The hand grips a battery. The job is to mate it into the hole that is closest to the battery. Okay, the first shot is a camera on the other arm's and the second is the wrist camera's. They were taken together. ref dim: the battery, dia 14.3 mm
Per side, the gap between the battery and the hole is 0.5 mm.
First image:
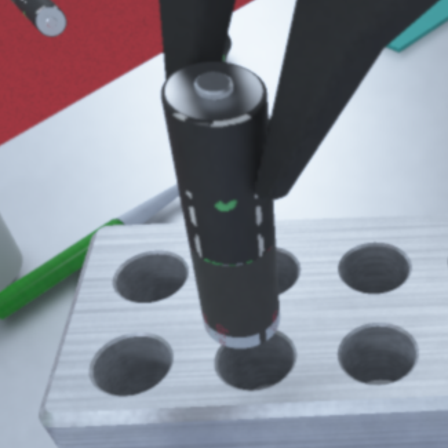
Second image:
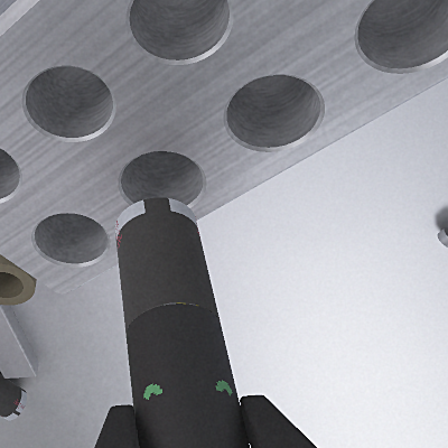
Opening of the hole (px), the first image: (255, 358)
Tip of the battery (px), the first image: (242, 319)
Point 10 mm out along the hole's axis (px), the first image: (247, 324)
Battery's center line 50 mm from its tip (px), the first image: (214, 90)
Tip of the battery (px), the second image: (155, 225)
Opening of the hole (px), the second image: (161, 184)
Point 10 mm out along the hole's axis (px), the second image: (162, 222)
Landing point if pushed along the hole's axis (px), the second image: (155, 184)
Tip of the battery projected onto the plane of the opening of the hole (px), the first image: (251, 355)
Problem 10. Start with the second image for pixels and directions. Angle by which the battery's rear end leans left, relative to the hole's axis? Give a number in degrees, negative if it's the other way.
-7
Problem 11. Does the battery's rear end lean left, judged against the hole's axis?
No
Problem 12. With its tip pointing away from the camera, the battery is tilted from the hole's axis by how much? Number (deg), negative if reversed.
1
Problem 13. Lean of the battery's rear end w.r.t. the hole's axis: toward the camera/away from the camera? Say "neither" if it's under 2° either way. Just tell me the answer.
neither
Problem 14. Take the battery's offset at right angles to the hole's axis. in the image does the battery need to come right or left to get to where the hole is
right
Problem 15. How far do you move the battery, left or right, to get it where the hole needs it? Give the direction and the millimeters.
1.2 mm right
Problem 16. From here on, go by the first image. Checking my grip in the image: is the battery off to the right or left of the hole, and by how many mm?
Left, 0.7 mm
